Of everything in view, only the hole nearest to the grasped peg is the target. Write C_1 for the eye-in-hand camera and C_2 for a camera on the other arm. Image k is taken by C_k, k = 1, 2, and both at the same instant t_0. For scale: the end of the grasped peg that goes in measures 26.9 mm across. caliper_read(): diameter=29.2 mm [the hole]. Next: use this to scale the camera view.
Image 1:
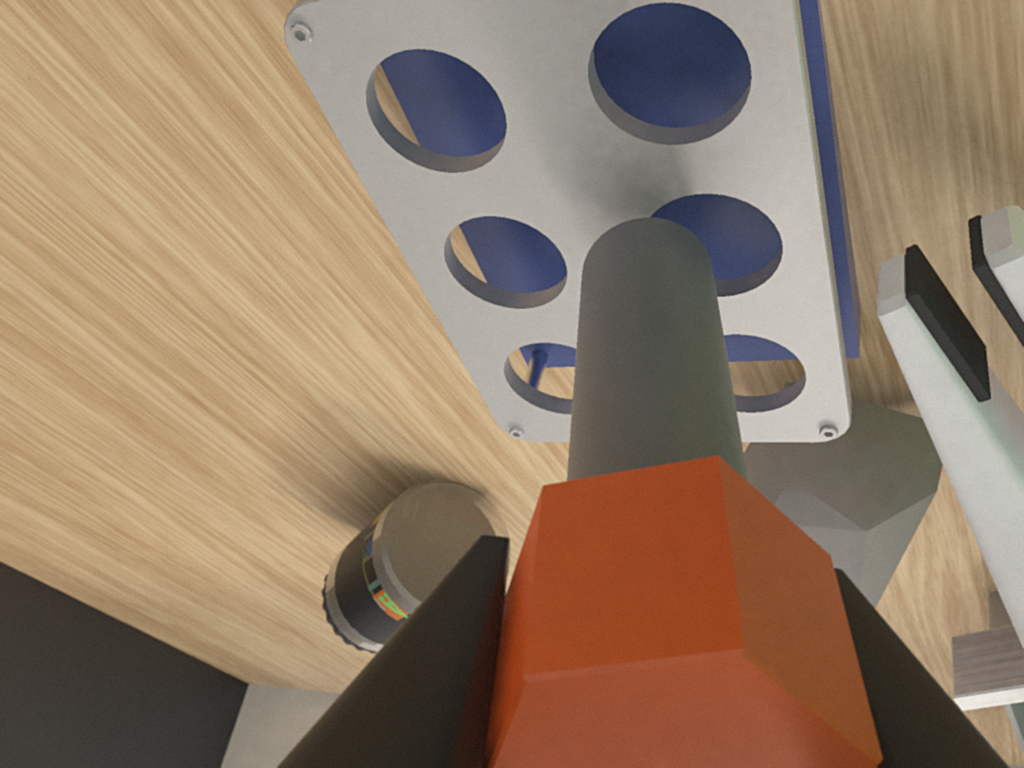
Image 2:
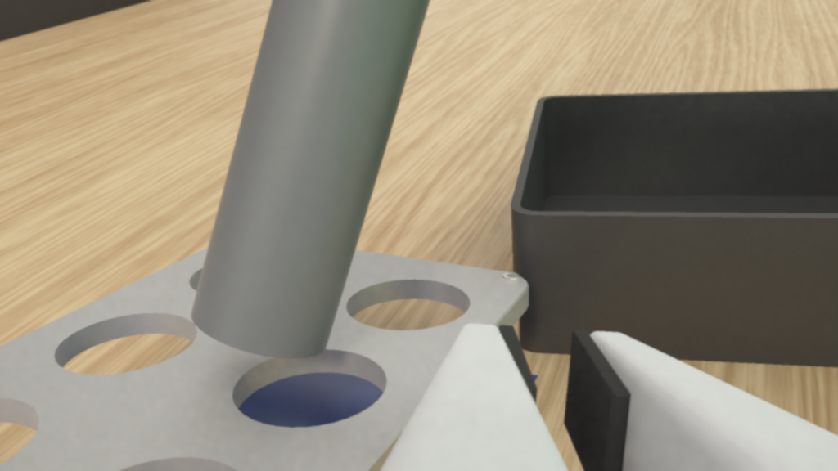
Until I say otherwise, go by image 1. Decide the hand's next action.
Tilt the grasped peg's back end 8° left and 19° away from the camera, pivoting on its tip. Shift the grasped peg 12 mm right and 3 mm toward the camera. Then push it straight in.
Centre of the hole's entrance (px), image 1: [710, 248]
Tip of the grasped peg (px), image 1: [646, 277]
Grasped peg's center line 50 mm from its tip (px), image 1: [653, 420]
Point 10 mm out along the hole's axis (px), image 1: [704, 282]
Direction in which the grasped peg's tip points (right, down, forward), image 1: [0.09, -0.56, 0.83]
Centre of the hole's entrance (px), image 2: [310, 384]
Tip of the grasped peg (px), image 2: [260, 327]
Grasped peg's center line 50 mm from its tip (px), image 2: [330, 78]
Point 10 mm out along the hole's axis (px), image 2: [306, 337]
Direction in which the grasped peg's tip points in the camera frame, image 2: [-0.29, 0.94, 0.20]
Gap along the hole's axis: 9 mm
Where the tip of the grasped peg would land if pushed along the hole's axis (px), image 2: [264, 369]
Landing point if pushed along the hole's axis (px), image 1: [653, 247]
